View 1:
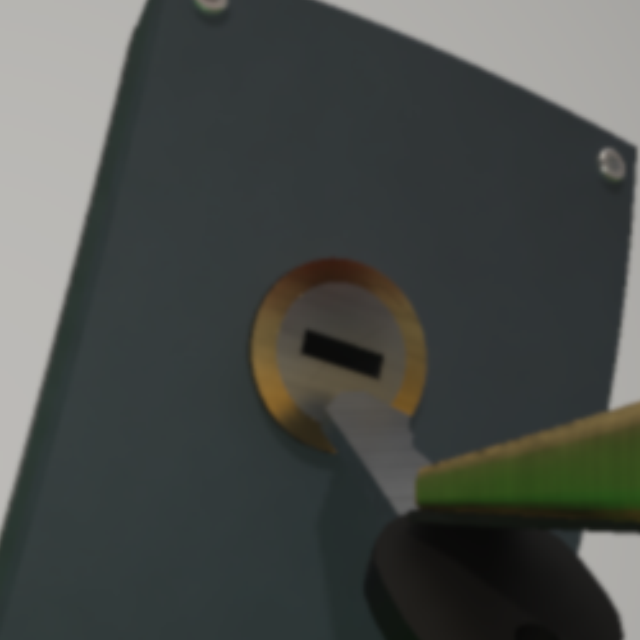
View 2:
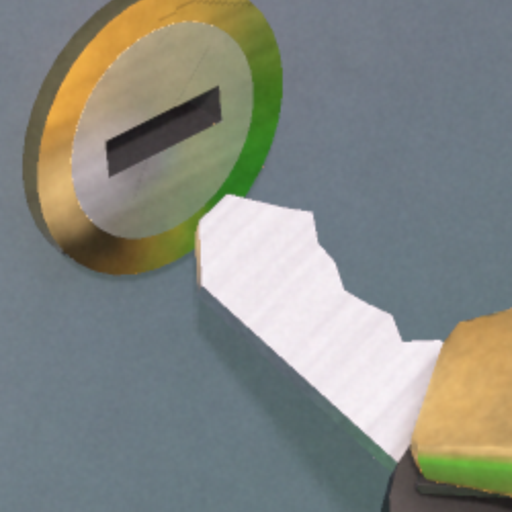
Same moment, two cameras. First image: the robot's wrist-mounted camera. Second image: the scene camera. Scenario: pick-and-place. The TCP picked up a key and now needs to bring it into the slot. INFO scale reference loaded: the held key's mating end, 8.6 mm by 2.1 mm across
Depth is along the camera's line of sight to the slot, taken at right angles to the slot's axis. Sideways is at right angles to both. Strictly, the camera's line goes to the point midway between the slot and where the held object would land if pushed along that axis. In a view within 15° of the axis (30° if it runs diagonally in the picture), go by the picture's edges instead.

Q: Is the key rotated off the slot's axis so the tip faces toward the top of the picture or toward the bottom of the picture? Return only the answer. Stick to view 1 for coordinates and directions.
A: up

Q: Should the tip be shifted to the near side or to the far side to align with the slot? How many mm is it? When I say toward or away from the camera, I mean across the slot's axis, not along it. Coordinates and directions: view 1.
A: far side, 1.7 mm

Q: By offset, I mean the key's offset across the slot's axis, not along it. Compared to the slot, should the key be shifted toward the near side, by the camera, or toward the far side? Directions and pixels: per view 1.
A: Toward the far side, 1.7 mm.

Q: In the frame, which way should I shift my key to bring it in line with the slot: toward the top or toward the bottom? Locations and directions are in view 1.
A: top

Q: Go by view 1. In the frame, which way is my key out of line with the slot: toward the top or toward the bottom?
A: bottom

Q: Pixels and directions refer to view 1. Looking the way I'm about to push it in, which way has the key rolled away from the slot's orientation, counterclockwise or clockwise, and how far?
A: Counterclockwise, 16.6°.

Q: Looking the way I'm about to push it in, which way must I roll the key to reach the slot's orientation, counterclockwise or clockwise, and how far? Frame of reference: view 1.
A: Clockwise, 16.6°.

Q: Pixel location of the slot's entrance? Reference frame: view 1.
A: [342, 354]

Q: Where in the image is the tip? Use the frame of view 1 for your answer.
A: [350, 401]

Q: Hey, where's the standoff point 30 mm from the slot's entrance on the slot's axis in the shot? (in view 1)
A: [504, 314]

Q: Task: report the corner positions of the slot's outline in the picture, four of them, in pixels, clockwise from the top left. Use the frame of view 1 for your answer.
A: [305, 328], [384, 355], [379, 380], [299, 354]

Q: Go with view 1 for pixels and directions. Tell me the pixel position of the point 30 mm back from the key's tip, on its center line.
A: [503, 616]

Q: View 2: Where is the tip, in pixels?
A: [211, 213]

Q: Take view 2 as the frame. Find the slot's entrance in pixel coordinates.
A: [164, 130]

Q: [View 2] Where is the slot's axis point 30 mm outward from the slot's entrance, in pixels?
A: [496, 323]

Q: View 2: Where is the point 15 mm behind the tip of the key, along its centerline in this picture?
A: [387, 372]

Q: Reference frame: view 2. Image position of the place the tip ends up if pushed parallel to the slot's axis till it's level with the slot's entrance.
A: [175, 192]

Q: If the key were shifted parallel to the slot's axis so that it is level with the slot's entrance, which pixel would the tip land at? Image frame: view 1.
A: [336, 402]
